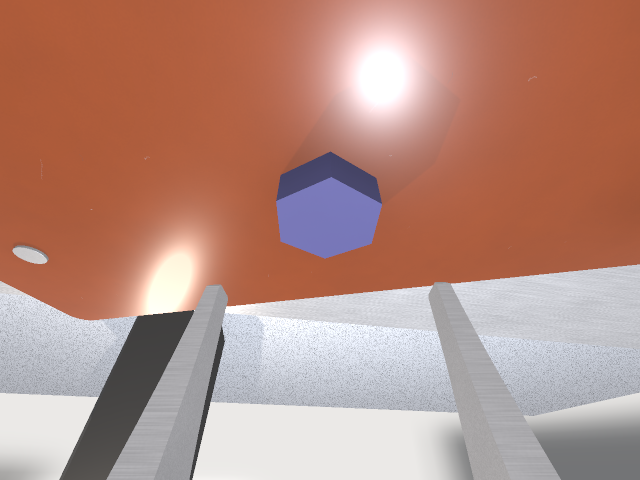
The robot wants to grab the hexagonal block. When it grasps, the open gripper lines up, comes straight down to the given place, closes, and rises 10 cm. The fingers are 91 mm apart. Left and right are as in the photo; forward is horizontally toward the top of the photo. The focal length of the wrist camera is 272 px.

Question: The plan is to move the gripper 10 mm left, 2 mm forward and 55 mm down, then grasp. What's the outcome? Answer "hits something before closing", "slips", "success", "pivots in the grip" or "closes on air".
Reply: success

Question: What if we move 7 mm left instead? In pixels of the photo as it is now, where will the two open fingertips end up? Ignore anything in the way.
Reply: (208, 290) and (414, 288)

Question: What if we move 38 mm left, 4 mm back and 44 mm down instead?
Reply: (177, 226) and (339, 223)
